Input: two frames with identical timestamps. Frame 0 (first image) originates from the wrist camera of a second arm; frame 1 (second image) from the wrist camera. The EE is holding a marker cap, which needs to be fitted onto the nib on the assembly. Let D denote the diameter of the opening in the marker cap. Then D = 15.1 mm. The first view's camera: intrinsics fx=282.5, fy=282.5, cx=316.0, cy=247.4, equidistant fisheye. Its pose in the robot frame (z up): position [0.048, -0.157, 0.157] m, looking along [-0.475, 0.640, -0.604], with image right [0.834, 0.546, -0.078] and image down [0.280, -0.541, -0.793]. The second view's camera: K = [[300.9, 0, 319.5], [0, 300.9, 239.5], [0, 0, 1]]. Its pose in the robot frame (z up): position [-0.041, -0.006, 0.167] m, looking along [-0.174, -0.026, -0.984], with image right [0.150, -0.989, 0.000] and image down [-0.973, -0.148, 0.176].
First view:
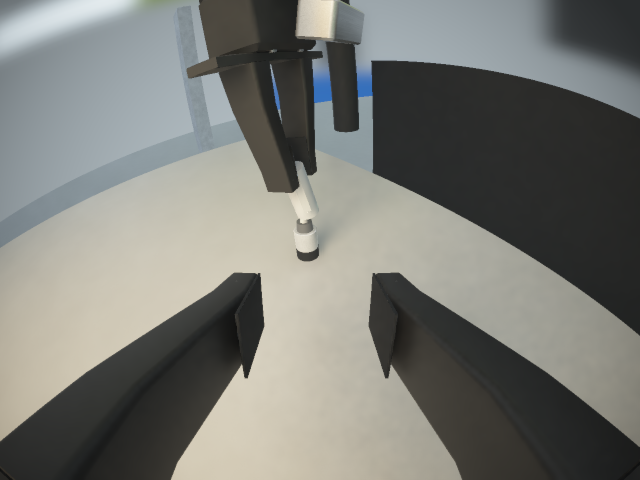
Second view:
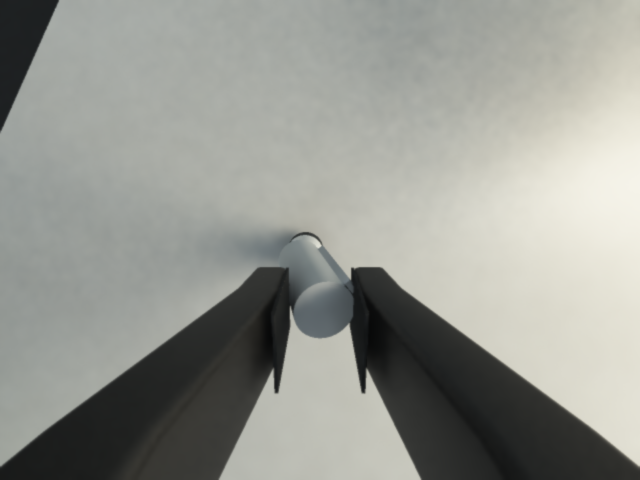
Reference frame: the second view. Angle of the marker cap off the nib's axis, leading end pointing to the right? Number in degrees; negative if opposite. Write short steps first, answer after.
Leading end at [300, 260]
30 mm back along its center line: [315, 291]
If it were straight, that would be at [293, 282]
The difference has a component of 21.1 px to the right
At about 3.09 px/mm, that's 21.1 / 3.09 = 6.8 mm
Its rear end leans asin(6.8 / 30) = 13° that way, so its leading end points to the left
So: -13

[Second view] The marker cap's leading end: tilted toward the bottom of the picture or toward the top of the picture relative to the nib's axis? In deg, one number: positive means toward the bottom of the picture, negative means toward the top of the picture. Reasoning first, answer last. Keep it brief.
Leading end at [300, 260]
30 mm back along its center line: [315, 291]
If it were straight, that would be at [293, 282]
The difference has a component of 9.6 px toward the bottom of the picture
At about 2.96 px/mm, that's 9.6 / 2.96 = 3.2 mm
Its rear end leans asin(3.2 / 30) = 6° that way, so its leading end points toward the top of the picture
So: -6

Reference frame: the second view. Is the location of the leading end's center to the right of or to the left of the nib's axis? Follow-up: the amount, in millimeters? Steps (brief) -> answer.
Leading end at [300, 260], nib at [301, 268]
Gap along the axis ≈ 3.8 mm
Pushed straight on, it lands at [300, 258]
Its miss has a component of 0.8 px to the left
Scale that way ≈ 2.31 px/mm
Offset = 0.8 / 2.31 = 0.3 mm
So: left, 0.3 mm

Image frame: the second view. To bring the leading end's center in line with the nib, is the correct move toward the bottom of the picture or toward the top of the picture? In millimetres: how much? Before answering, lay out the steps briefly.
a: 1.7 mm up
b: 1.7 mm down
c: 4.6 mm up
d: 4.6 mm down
Leading end at [300, 260], nib at [301, 268]
Gap along the axis ≈ 3.8 mm
Pushed straight on, it lands at [300, 258]
Its miss has a component of 10.3 px toward the top of the picture
Scale that way ≈ 2.24 px/mm
Offset = 10.3 / 2.24 = 4.6 mm
So: d
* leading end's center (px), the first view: [308, 212]
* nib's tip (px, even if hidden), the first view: [303, 215]
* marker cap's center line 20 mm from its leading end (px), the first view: [300, 192]
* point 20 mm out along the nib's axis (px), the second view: [298, 282]
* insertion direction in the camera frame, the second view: [0.00, -0.18, 0.98]
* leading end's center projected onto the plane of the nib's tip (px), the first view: [308, 216]

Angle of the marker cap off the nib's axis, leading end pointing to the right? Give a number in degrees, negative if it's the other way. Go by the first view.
+12
